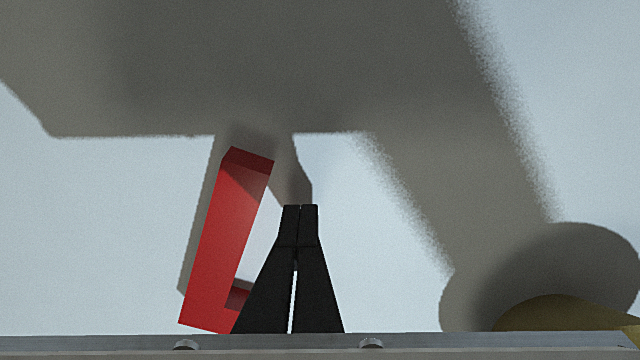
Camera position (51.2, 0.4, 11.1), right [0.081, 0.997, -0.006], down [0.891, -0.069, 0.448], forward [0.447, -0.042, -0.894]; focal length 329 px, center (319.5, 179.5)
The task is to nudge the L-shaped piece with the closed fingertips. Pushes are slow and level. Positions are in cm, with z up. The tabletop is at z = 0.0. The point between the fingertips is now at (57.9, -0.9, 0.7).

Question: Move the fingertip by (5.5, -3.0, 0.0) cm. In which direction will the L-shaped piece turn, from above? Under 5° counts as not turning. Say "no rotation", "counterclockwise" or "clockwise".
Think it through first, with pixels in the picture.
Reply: The push goes from (301, 216) to (247, 323).
In the picture, it goes mostly down.
The center of mass is at (227, 263).
The push's line passes right of the center of mass.
Pushing down, right of the center of mass, turns it clockwise.
Answer: clockwise
